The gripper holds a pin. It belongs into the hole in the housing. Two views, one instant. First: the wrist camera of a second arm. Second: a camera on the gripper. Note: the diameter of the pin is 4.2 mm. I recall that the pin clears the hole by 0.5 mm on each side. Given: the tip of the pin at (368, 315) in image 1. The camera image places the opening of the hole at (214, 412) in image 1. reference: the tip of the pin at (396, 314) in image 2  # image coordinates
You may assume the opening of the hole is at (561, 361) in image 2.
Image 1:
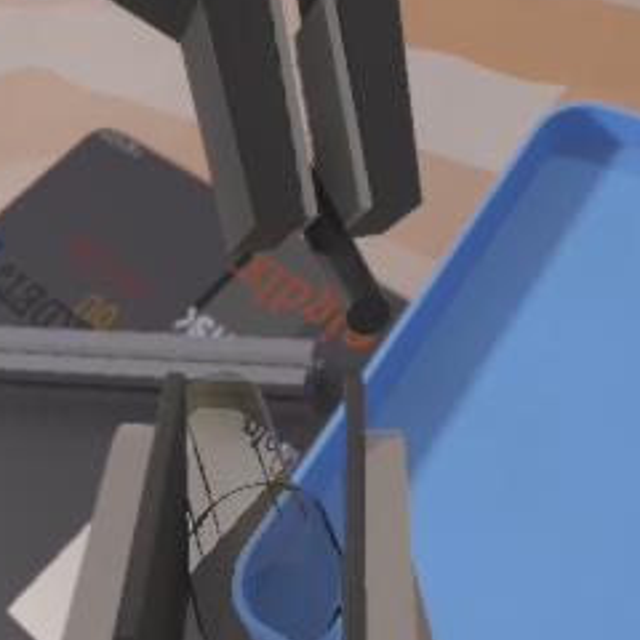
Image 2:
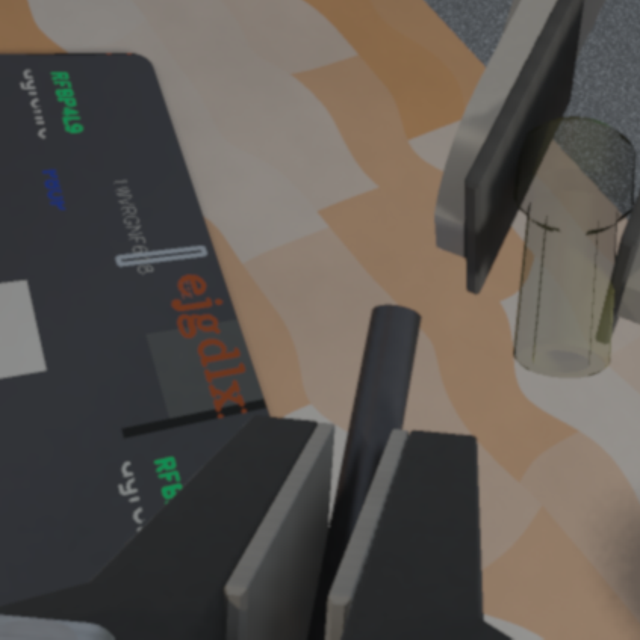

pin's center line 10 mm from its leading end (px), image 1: (339, 260)
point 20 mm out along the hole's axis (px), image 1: (175, 291)
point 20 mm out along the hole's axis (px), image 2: (543, 596)
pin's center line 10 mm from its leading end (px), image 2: (375, 431)
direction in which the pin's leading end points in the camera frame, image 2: [0.10, -0.86, 0.49]
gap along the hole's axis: 0.2 mm
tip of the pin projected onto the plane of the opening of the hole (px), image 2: (397, 312)
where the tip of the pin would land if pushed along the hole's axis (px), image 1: (369, 316)

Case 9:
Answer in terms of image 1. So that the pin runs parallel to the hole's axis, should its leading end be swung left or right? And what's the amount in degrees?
0°

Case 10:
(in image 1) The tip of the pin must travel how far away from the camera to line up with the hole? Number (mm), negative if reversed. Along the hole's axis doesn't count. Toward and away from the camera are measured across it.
2.3

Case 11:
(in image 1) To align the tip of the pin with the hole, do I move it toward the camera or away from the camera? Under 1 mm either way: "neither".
away

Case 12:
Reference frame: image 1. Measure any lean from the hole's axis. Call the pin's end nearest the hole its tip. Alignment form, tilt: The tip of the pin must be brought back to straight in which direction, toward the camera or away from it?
The tip must be brought back 2° away from the camera.

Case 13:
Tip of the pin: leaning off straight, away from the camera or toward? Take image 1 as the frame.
Toward

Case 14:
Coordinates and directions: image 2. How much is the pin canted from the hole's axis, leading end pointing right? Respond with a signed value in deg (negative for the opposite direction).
1
